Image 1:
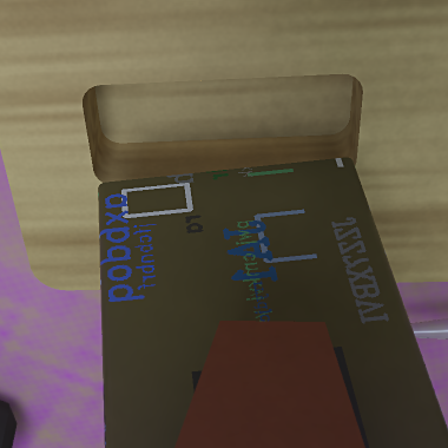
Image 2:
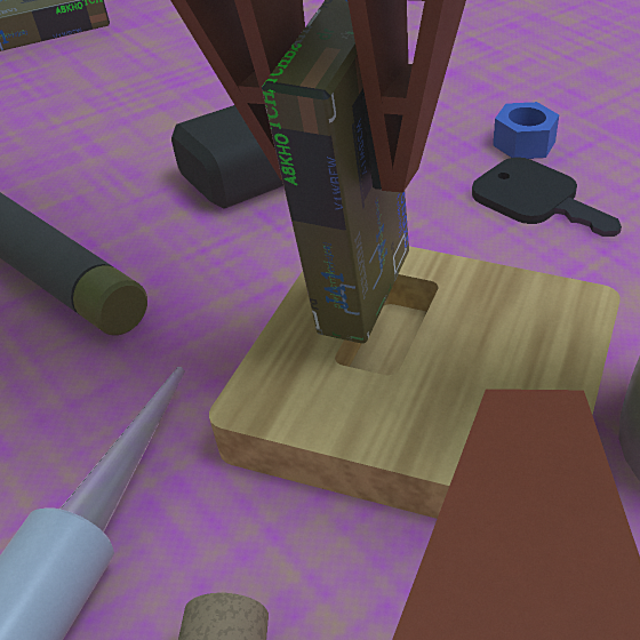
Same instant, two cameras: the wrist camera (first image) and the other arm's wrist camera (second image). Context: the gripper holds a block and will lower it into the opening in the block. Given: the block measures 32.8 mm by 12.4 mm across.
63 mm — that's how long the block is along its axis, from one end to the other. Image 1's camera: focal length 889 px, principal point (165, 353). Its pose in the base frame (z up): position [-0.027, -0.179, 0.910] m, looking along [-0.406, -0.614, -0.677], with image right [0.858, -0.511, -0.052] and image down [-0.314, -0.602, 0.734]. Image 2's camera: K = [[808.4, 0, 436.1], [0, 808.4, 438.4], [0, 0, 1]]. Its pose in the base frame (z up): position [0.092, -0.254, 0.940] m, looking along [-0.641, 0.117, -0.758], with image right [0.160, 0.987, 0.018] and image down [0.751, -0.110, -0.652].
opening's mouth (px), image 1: (221, 133)
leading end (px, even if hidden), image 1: (225, 203)
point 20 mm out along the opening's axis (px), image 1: (220, 228)
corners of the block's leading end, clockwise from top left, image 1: (104, 183), (344, 159), (339, 222), (114, 245)
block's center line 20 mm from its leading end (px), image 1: (244, 309)
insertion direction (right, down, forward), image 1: [0.05, -0.73, 0.68]
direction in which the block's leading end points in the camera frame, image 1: [-0.07, -0.74, 0.67]
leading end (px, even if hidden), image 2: (365, 291)
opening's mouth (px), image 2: (388, 320)
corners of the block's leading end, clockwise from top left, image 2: (366, 245), (406, 252), (363, 343), (321, 334)
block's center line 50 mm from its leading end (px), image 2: (337, 103)
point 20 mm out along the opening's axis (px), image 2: (386, 254)
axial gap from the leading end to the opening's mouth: 8 mm
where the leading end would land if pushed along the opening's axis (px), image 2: (366, 317)
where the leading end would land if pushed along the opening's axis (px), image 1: (225, 168)
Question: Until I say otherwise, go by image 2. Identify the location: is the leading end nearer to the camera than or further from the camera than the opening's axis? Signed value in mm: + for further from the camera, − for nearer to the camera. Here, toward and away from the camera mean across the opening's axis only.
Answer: 2
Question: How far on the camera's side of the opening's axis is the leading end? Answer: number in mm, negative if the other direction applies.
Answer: -2
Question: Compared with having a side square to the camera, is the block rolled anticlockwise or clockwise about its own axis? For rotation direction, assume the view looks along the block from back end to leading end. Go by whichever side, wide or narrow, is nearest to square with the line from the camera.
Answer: clockwise
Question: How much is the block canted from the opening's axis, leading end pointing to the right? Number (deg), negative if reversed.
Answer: 3
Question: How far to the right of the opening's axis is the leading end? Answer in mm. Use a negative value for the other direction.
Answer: -5
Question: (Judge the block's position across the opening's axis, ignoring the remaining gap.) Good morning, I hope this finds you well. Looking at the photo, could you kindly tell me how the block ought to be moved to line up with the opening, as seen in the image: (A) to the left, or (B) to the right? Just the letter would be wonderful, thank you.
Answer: B
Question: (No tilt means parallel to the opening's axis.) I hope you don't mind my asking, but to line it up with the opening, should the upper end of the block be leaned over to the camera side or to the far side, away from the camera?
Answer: Far side
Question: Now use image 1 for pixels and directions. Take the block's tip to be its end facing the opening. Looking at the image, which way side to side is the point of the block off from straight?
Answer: Left
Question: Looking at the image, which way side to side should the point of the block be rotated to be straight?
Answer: Right
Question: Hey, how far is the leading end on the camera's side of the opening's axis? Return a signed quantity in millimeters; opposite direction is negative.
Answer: -6
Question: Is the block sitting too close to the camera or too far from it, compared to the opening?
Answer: Too far
